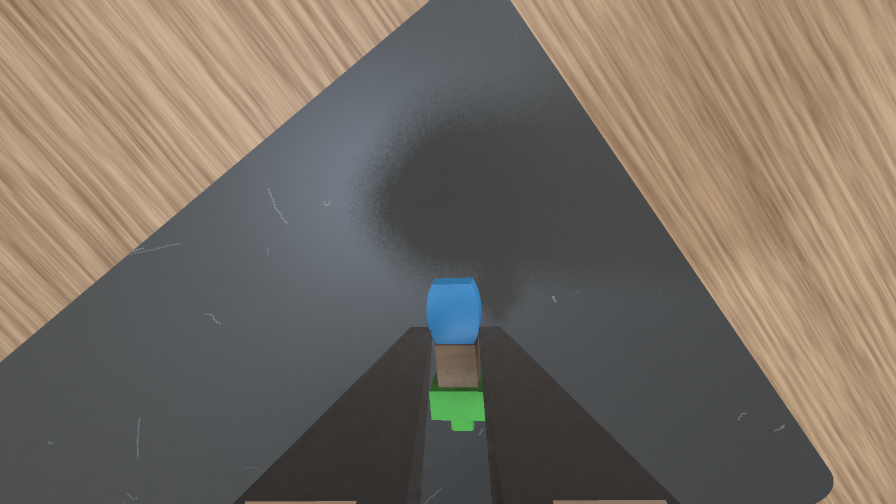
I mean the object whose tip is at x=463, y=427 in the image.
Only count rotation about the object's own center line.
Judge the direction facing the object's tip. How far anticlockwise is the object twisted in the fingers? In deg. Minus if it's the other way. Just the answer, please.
7.8
